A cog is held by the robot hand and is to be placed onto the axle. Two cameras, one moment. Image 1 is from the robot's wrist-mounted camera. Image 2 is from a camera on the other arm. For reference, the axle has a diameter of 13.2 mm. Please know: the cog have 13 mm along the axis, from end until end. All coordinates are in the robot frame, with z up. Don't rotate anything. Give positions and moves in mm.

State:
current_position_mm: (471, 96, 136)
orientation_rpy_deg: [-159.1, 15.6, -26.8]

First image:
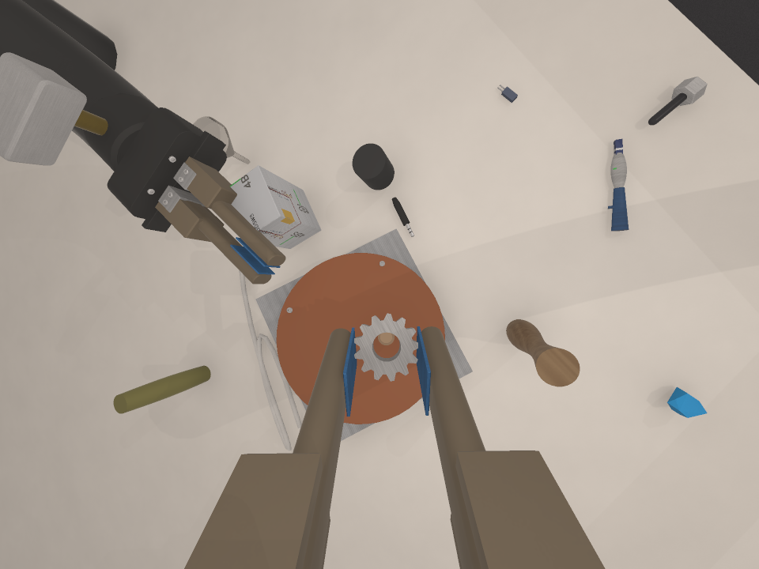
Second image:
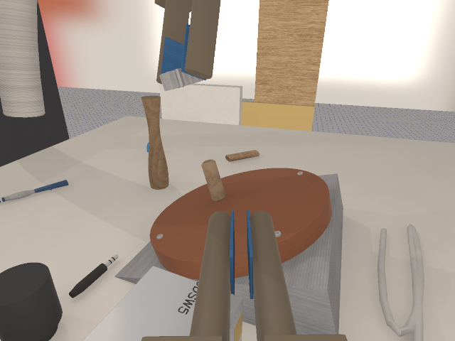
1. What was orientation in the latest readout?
[-159.1, 15.6, -26.8]
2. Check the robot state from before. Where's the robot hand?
(471, 96, 136)
